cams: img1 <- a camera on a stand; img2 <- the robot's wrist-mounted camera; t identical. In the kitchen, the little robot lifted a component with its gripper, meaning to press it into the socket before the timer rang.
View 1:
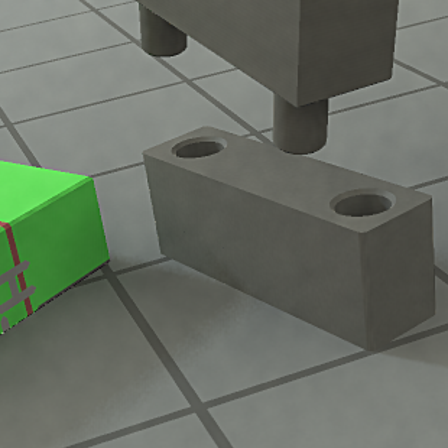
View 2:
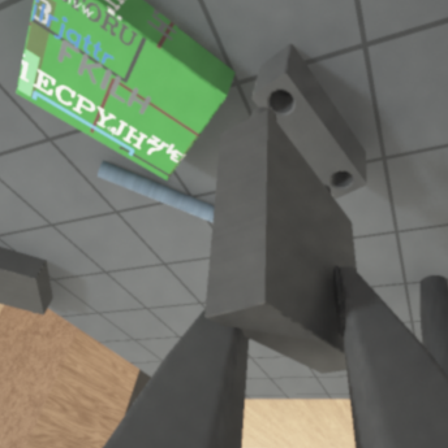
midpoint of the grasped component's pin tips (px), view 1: (226, 92)
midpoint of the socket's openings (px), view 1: (274, 172)
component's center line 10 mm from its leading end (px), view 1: (226, 39)
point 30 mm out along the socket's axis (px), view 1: (255, 7)
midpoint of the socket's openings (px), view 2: (313, 144)
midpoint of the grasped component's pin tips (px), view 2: (295, 157)
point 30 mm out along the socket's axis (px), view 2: (308, 194)
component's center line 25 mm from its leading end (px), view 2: (296, 208)
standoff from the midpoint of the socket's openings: 14.6 mm
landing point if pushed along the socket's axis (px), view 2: (298, 134)
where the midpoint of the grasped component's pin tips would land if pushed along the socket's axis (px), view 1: (237, 168)
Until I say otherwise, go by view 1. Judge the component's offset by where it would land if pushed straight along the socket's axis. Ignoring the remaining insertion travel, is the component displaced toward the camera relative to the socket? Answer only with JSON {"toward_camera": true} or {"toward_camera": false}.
{"toward_camera": false}
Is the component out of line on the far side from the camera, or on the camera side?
On the far side from the camera, 4.4 mm.
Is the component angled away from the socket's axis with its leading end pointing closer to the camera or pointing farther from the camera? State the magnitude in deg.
8° farther
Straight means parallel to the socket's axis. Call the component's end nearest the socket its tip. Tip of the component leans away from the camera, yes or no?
Yes
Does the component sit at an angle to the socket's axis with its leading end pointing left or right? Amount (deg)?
7° left
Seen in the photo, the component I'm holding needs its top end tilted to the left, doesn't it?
Yes
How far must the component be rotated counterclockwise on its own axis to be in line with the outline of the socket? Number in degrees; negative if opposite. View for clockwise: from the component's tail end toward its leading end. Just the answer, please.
7
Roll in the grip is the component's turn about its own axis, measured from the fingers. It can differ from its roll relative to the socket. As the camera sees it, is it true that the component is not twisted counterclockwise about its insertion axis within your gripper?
No
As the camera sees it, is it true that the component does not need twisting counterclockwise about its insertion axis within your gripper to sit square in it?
Yes
